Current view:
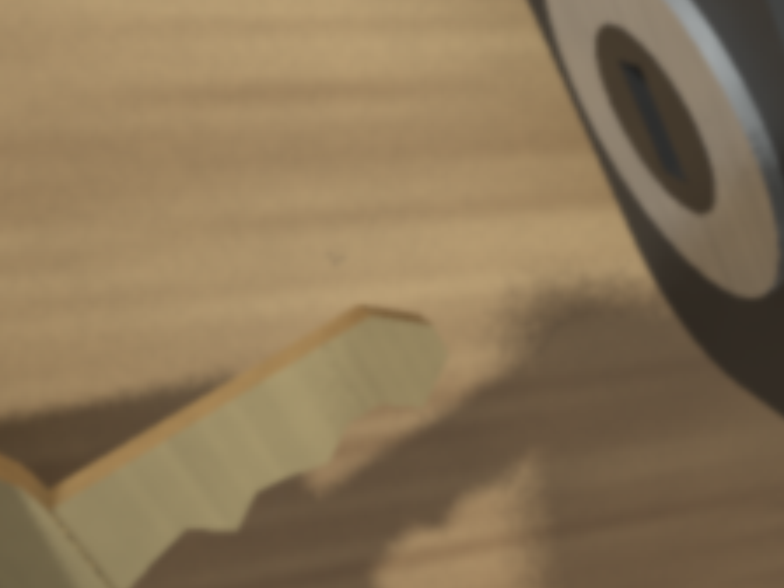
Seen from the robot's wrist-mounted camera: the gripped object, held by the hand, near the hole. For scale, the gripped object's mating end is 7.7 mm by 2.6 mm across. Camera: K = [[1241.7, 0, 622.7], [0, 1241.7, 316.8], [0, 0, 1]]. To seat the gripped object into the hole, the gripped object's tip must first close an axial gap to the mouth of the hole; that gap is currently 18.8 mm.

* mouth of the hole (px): [653, 121]
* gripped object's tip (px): [434, 334]
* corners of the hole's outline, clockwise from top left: [618, 58], [640, 65], [688, 183], [665, 172]
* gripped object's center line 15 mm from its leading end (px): [220, 467]
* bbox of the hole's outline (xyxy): [618, 58, 688, 183]
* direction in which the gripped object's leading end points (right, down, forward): [0.81, -0.52, 0.26]
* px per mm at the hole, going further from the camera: 4.9
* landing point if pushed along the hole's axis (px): [680, 187]
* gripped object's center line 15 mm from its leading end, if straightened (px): [219, 462]
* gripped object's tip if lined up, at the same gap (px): [398, 269]
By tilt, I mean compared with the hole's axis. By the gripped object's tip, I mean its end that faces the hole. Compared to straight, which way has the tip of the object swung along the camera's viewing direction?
Away from the camera
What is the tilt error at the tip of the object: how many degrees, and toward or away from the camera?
3° away from the camera
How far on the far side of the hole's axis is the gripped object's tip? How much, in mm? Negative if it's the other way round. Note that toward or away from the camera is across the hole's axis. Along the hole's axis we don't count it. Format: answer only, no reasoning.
2.1
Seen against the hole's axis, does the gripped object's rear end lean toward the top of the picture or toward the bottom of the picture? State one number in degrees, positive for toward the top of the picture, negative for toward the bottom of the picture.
-1
